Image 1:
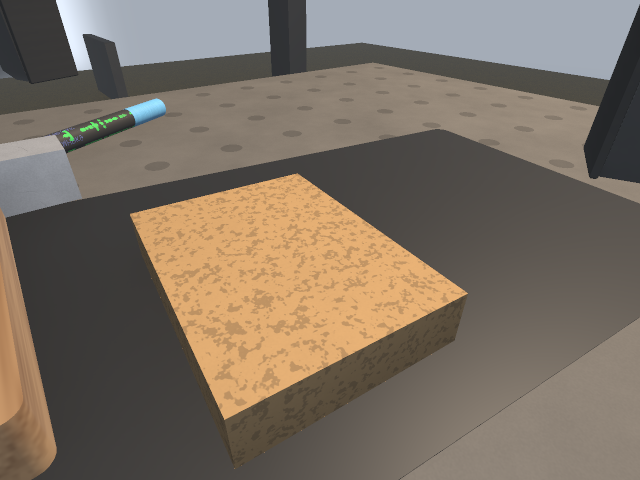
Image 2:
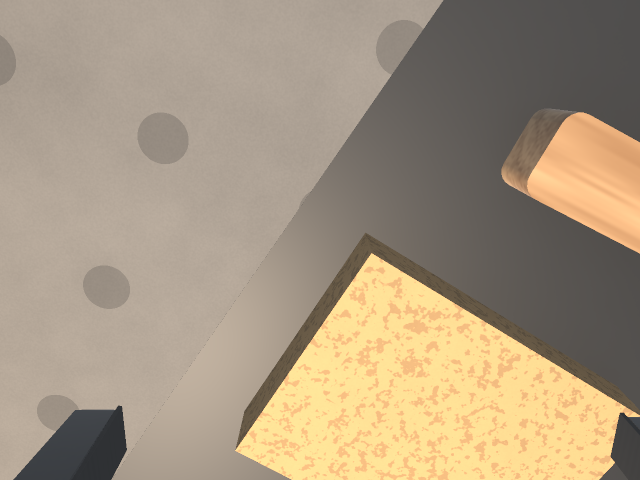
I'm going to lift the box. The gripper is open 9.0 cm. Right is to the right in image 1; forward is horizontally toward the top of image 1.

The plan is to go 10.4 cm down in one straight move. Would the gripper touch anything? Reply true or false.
true
